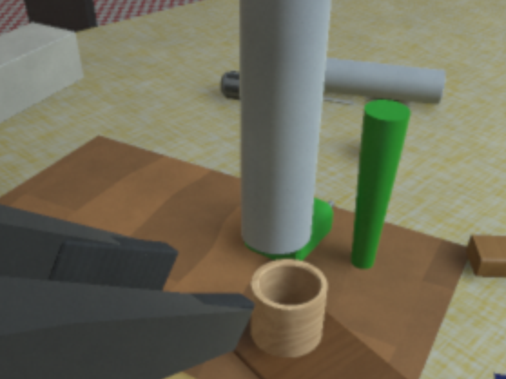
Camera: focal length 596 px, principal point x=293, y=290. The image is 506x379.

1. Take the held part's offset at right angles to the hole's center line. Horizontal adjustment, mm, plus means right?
6.8 mm
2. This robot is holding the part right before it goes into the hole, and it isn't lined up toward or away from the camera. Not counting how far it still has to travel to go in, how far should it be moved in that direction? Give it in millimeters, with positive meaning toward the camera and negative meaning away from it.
-14.7 mm
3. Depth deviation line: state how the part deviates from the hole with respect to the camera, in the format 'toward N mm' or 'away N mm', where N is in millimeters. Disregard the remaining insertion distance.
toward 14.7 mm
